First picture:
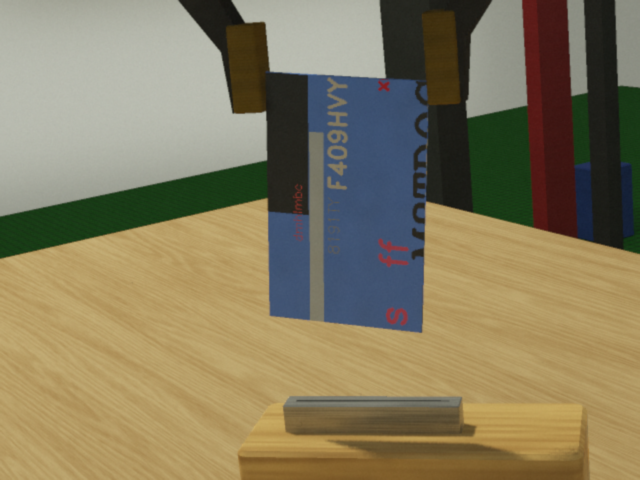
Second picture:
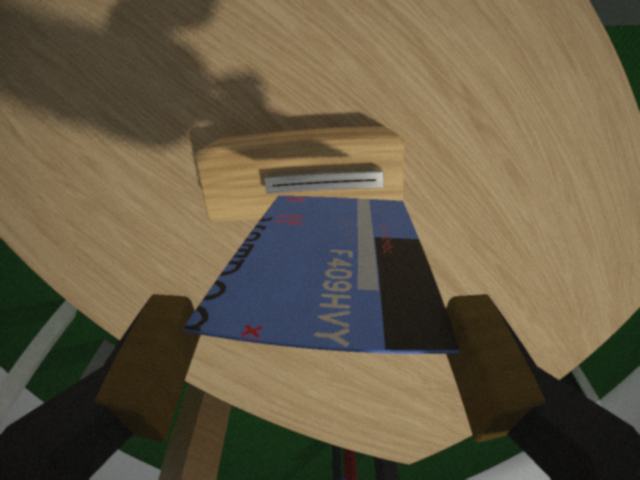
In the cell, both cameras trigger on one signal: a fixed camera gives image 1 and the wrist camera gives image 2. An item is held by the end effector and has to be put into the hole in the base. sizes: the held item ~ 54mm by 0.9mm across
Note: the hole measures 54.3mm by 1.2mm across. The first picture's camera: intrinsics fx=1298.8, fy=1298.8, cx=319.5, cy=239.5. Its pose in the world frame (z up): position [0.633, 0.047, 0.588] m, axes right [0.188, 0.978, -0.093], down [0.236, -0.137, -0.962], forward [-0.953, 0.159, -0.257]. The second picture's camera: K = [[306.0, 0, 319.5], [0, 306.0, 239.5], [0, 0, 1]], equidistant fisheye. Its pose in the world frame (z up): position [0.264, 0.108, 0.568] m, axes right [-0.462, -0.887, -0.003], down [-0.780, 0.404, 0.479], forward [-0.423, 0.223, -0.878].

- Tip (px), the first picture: (344, 324)
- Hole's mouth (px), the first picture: (371, 400)
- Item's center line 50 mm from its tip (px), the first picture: (345, 183)
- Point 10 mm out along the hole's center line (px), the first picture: (369, 373)
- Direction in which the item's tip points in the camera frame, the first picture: [0.00, 0.94, 0.33]
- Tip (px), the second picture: (340, 198)
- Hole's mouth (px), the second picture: (324, 182)
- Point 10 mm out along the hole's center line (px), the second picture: (324, 188)
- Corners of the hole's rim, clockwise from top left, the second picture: (274, 184), (374, 178), (374, 181), (274, 186)
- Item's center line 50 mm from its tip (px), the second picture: (331, 254)
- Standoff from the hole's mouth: 28.9 mm
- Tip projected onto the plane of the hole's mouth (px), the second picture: (336, 178)
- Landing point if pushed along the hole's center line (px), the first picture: (352, 402)

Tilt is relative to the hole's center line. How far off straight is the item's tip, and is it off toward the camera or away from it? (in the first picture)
4.2°, away from the camera

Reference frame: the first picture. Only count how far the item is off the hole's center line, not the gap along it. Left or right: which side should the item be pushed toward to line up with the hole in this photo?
right

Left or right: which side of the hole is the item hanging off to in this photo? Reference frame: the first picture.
left

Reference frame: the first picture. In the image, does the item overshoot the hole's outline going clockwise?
Yes.

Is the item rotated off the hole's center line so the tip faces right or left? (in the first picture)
Left

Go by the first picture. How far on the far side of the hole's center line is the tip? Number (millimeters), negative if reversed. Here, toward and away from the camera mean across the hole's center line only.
-0.2
